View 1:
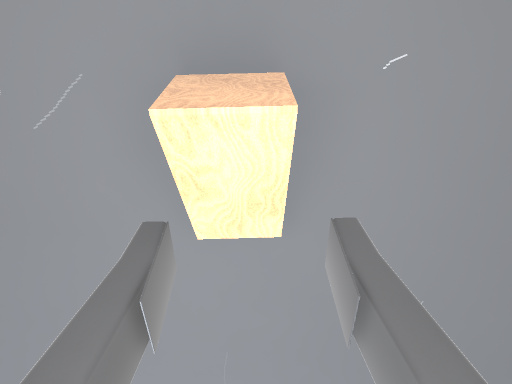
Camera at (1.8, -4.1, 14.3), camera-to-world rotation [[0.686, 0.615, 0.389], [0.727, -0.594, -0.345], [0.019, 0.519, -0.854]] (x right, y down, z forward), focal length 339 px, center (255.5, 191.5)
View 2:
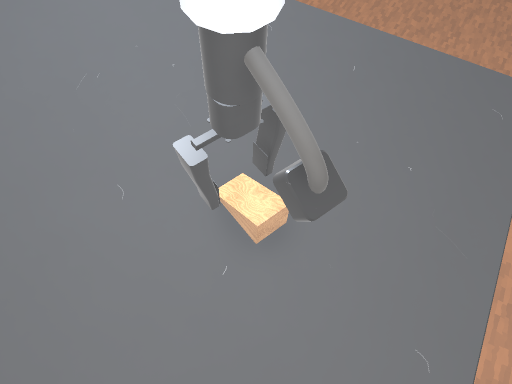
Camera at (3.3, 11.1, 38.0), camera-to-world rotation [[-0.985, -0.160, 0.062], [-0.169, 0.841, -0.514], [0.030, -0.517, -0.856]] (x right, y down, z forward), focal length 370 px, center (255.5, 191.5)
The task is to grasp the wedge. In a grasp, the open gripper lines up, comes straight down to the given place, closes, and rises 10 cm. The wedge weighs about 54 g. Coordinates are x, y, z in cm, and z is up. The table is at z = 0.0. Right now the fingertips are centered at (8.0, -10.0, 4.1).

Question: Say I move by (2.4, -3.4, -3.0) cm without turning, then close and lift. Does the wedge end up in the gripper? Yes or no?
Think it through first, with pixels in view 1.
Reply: Open fingertips: (178, 268) and (292, 265)
Their height above the table: 1.1 cm
Way in: clear.
Between the pads: nothing. They close 1.7 cm to the side of it.
Answer: No
